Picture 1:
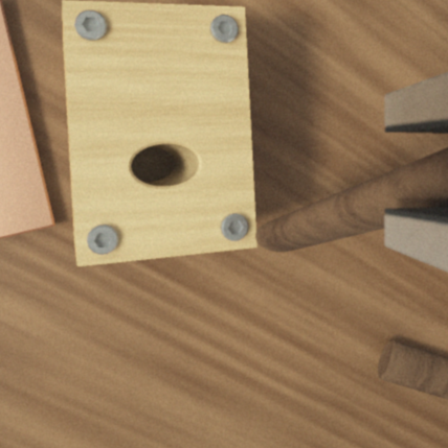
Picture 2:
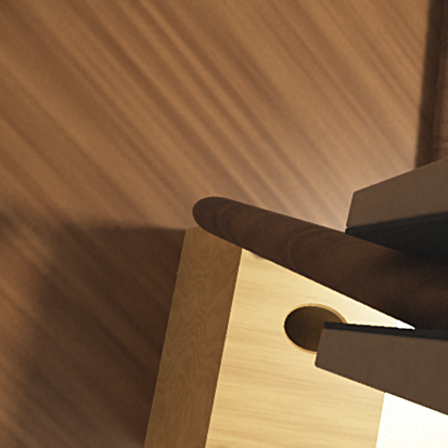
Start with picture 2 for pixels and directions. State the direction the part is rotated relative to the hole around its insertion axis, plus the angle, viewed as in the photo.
clockwise, 3°
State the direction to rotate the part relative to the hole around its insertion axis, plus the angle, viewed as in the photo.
counterclockwise, 3°
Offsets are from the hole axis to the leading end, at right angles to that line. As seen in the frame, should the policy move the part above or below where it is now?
Below
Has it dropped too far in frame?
No
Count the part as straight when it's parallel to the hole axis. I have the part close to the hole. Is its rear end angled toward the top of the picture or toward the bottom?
Bottom
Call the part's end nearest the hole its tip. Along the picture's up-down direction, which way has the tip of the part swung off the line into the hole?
Upward
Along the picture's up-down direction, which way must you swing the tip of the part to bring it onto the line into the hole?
Downward
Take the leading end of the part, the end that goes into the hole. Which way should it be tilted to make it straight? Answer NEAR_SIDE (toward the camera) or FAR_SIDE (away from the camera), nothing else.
NEAR_SIDE
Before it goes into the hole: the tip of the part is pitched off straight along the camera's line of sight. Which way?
Away from the lens
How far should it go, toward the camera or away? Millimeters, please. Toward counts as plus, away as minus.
-21.0 mm
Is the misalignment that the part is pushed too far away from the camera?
No
